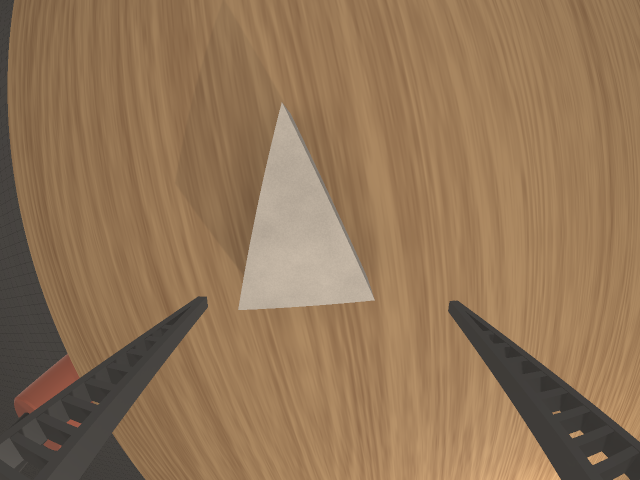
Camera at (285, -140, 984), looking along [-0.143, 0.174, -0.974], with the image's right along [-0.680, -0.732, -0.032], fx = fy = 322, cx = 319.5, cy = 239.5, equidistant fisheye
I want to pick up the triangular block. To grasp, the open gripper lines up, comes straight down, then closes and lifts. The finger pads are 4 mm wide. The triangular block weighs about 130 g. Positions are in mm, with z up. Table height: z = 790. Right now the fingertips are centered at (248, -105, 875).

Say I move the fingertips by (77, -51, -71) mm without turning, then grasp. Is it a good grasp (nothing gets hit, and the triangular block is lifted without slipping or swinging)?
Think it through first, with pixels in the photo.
Open fingertips: (222, 100) and (387, 98)
Their height above the table: 14 mm
Way in: clear.
Between the pads: nothing. They close 5 mm to the side of it.
Answer: No
